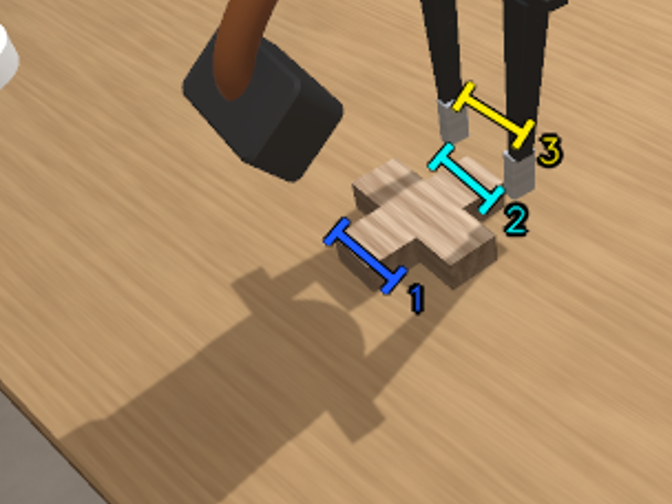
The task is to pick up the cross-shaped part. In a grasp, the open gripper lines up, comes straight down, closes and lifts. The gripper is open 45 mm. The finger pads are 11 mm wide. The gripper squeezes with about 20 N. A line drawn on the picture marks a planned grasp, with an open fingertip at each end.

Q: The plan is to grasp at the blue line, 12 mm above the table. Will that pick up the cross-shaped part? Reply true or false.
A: true
